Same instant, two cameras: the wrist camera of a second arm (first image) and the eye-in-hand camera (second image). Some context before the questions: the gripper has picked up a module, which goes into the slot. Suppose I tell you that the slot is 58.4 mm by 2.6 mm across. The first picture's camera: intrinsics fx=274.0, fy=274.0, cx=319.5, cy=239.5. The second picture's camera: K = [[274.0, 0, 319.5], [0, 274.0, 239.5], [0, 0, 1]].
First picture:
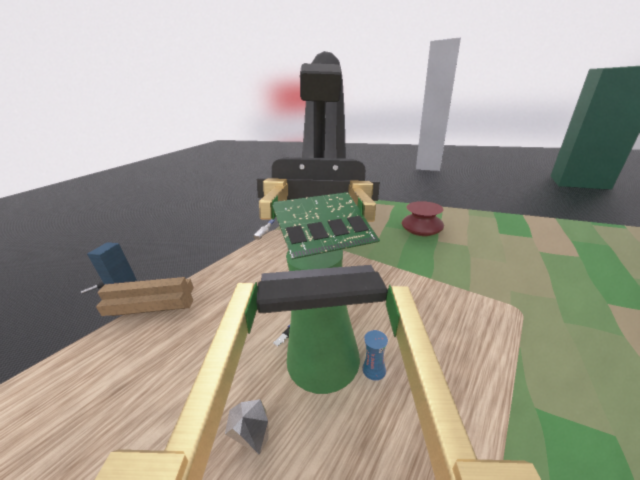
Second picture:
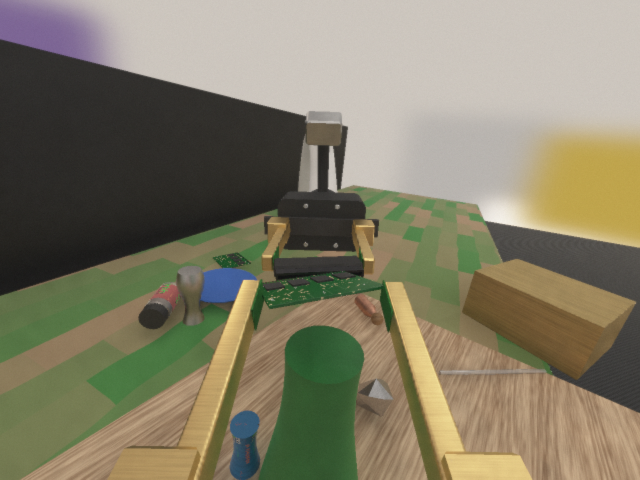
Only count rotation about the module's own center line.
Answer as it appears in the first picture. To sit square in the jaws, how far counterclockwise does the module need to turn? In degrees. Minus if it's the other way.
5
